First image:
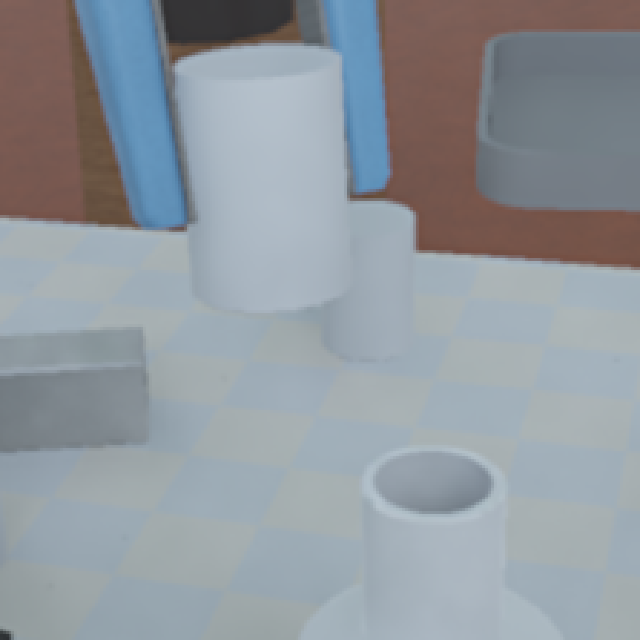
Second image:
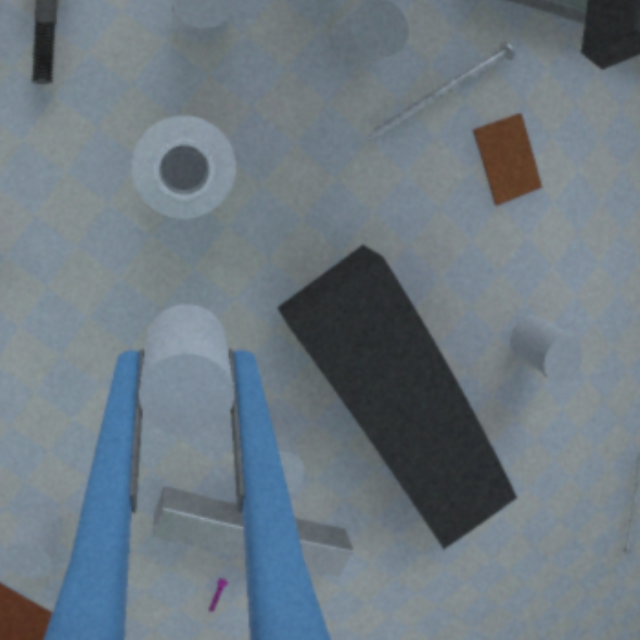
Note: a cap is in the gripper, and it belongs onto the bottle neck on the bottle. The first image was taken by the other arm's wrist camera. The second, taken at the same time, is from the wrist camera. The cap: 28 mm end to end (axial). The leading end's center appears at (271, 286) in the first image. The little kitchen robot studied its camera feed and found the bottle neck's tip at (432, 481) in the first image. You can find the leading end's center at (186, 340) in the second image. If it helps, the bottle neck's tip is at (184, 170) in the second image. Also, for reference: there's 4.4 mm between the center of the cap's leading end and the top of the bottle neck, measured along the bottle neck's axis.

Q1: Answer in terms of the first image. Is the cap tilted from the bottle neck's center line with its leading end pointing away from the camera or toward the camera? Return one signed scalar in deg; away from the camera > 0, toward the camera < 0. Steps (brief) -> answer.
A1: If it were straight, the cap would be seen about 65° from end-on
It's seen about 70° from end-on
Its tail end leans 70 - 65 = 5° away from the camera, so its leading end points toward the camera
So: -5
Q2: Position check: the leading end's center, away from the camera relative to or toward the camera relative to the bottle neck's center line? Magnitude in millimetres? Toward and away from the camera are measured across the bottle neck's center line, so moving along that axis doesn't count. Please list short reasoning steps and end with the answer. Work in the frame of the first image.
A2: Leading end at (271, 286), bottle neck at (432, 481)
Gap along the axis ≈ 4.4 mm
Pushed straight on, it lands at (273, 318)
Its miss has a component of 163.2 px away from the camera
Scale that way ≈ 4.24 px/mm
Offset = 163.2 / 4.24 = 38.5 mm
So: Away, 38.5 mm
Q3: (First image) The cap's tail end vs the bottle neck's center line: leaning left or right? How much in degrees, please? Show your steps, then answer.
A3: Leading end at (271, 286)
20 mm back along its center line: (261, 130)
If it were straight, that would be at (266, 134)
The difference has a component of 5.0 px left
At about 8.34 px/mm, that's 5.0 / 8.34 = 0.6 mm
Its tail end leans asin(0.6 / 20) = 2° that way, so its leading end points right
So: Left, 2°
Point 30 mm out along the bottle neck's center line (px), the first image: (434, 211)
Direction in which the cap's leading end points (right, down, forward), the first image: [0.07, 0.95, 0.32]
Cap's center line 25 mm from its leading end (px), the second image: (186, 388)
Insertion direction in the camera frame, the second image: [-0.01, -0.33, 0.94]
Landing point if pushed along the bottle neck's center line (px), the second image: (186, 335)
